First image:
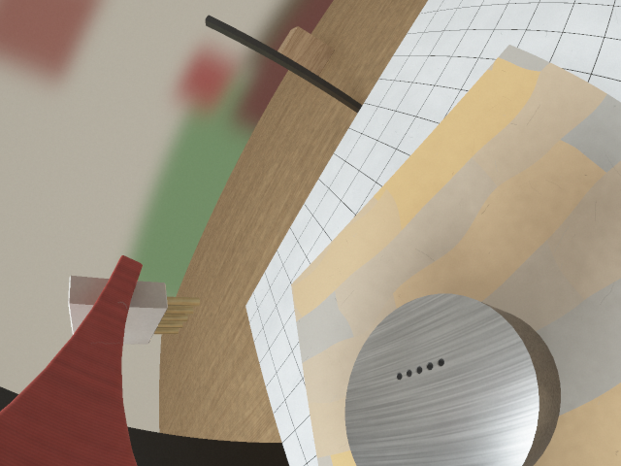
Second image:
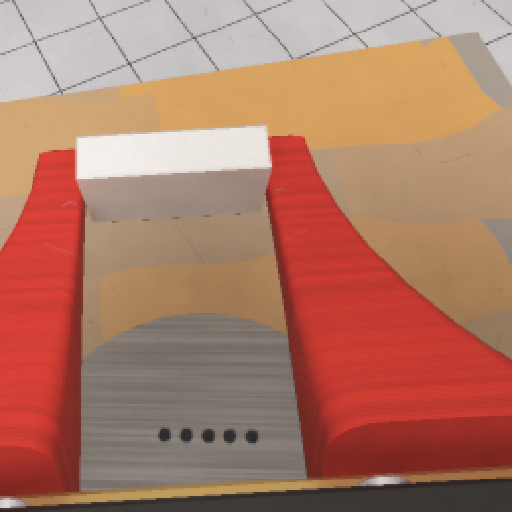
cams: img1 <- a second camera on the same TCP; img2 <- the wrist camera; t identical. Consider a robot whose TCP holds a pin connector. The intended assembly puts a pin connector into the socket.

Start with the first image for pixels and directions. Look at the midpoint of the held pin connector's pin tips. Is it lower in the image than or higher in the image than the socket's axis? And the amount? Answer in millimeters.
4.0 mm higher
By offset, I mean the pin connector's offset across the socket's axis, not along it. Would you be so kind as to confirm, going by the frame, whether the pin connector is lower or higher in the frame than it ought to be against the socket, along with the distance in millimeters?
Higher, 4.0 mm
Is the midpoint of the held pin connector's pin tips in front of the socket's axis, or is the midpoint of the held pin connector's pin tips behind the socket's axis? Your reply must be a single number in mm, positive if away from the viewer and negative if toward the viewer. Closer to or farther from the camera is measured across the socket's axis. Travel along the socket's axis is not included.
7.4
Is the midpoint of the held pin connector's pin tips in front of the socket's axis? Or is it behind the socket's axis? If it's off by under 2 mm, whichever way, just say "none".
behind
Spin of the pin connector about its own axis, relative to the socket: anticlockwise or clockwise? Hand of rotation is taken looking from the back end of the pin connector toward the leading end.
anticlockwise
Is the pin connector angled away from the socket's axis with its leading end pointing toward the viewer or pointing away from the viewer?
away
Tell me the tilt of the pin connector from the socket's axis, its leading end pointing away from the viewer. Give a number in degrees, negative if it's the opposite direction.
6
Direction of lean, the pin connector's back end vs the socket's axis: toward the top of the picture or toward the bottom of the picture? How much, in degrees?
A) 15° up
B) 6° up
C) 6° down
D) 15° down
D
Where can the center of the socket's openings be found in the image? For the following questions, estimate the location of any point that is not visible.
(418, 370)
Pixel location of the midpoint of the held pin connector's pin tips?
(186, 317)
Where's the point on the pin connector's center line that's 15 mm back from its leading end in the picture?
(130, 316)
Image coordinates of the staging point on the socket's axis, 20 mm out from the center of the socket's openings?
(384, 367)
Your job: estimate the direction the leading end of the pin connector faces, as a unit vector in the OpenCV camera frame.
[0.76, 0.11, 0.64]
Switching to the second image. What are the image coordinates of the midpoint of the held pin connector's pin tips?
(176, 212)
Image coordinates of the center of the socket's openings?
(208, 435)
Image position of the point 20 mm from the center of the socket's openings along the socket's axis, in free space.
(208, 402)
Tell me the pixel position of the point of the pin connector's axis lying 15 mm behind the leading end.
(174, 185)
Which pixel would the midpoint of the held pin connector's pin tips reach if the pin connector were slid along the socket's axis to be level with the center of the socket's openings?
(184, 406)
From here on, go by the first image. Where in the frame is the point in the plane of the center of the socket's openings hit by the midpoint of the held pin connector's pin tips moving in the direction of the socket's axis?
(405, 358)
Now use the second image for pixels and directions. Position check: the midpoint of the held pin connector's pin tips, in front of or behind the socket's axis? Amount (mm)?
6.4 mm behind
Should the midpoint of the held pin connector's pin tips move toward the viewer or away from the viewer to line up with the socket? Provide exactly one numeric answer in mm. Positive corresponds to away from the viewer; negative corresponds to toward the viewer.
-6.4
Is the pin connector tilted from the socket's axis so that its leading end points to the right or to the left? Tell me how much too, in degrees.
0°
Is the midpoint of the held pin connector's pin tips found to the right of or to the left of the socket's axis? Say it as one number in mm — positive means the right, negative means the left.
-5.6
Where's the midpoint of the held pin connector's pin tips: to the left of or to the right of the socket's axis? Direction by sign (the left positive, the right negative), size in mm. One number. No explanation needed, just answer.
5.6
